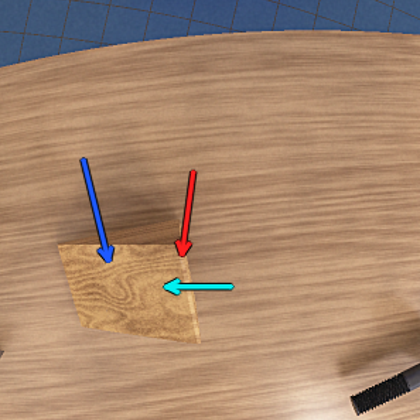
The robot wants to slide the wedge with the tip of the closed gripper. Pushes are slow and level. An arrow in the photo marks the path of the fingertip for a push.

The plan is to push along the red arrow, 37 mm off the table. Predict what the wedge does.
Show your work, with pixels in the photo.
The push goes from [193, 172] to [182, 254].
In the photo, it goes mostly down.
The center of mass is at [144, 281]. Projected to the push's height, it's at [142, 295].
The push's line passes right of the center of mass.
Pushing down, right of the center of mass, turns it clockwise.
Answer: It slides, and turns clockwise by about 15° (seen from above).
